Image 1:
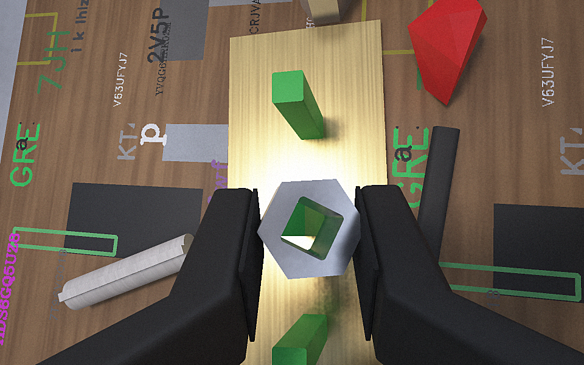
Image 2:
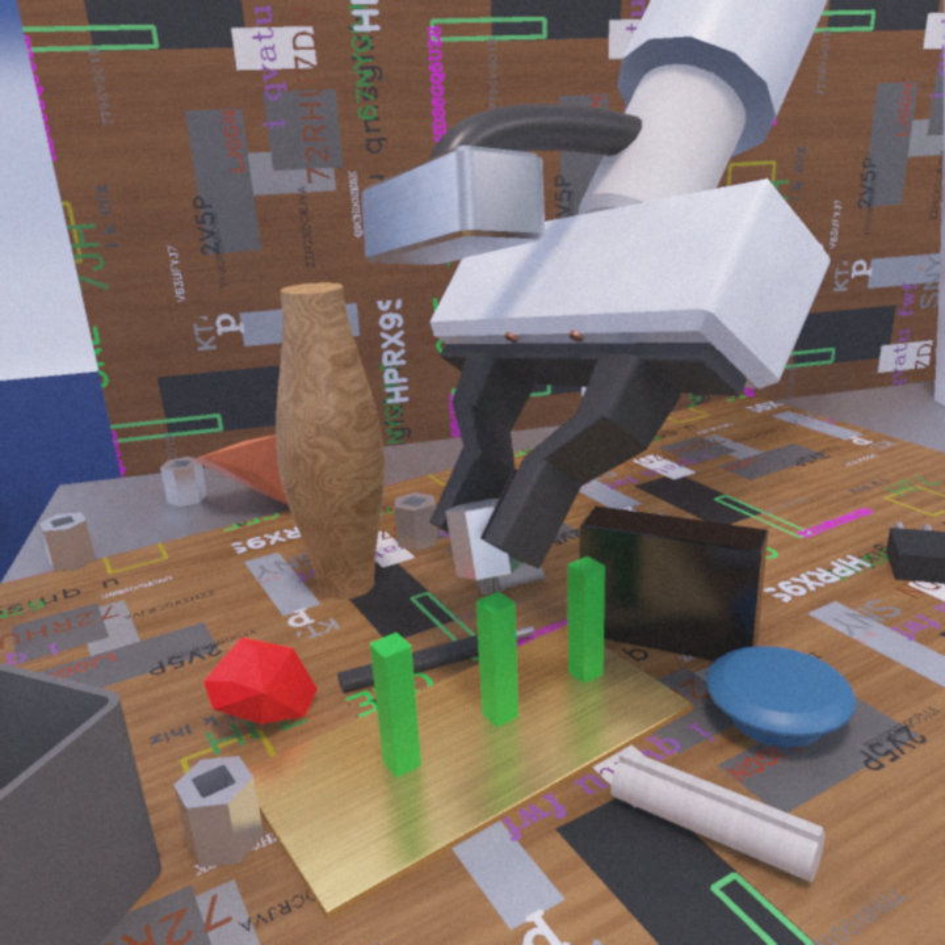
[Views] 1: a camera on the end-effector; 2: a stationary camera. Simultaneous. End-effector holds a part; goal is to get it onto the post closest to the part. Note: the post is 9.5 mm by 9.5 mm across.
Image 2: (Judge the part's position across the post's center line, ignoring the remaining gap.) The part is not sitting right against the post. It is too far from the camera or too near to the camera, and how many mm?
Too far from the camera, by 5 mm.

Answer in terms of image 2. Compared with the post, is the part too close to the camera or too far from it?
Too far

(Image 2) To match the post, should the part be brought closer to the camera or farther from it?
Closer

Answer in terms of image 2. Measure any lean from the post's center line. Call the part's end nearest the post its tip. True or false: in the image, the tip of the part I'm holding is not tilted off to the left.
True

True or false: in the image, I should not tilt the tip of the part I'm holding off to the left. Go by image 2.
False

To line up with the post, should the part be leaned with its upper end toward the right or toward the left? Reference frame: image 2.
Its upper end should be leaned toward the right.

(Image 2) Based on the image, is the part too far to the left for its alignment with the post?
Yes

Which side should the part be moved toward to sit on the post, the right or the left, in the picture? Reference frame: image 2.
right

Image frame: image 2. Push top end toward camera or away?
toward

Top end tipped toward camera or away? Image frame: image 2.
away

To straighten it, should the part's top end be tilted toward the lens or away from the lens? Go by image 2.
Toward the lens, 16 degrees.
